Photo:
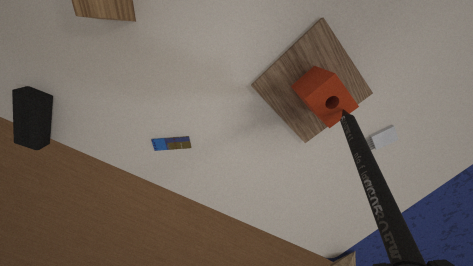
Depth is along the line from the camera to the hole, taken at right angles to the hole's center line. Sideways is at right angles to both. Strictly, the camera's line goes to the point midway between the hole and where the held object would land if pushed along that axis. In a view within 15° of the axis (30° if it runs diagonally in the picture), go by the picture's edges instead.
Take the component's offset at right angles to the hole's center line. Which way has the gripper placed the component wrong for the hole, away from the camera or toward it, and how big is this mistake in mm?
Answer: Away from the camera, 12.6 mm.
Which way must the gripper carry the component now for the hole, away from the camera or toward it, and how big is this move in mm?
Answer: Toward the camera, 12.6 mm.
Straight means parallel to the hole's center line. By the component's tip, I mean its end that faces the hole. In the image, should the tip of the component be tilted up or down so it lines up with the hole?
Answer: down
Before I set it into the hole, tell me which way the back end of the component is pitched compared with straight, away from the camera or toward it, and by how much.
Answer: Toward the camera by 8°
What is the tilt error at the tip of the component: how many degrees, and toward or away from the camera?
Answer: 8° away from the camera
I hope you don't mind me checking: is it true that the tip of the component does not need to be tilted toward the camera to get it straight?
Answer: No
